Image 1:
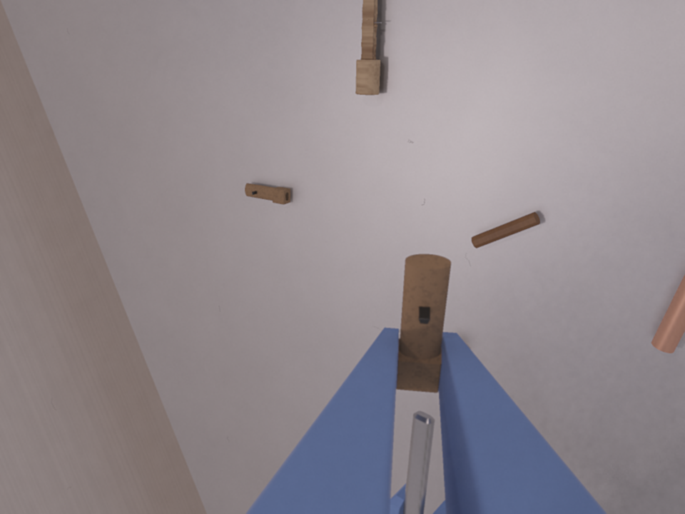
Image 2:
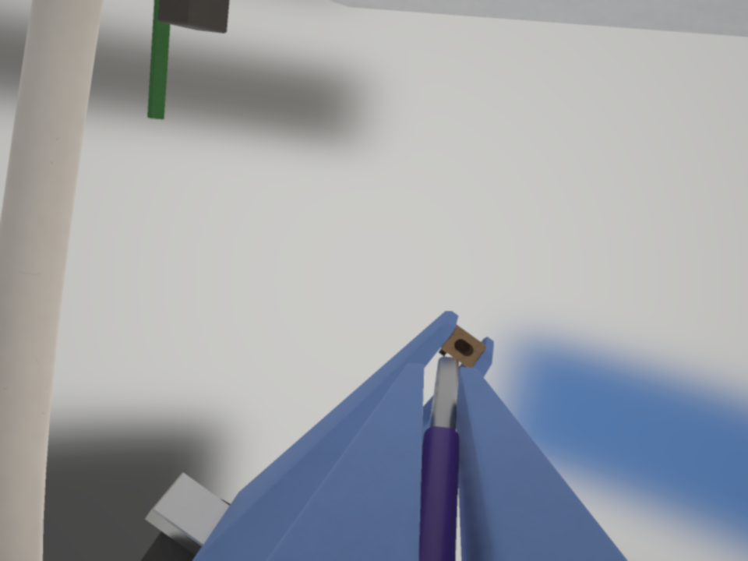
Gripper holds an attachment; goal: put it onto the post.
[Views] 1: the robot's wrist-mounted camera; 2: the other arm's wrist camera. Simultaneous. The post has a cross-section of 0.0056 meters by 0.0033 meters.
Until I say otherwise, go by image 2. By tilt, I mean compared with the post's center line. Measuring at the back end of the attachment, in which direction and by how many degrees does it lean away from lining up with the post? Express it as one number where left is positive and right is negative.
+7°
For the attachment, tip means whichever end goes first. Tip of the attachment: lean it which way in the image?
Left
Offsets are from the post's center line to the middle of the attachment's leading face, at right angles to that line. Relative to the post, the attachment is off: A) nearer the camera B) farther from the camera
A
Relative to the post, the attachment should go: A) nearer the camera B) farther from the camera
B
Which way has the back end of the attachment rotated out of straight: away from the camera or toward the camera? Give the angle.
Away from the camera, 13°
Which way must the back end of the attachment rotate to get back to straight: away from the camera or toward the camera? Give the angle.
Toward the camera, 13°
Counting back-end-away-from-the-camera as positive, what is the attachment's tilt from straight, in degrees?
13 degrees
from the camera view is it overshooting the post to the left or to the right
to the right
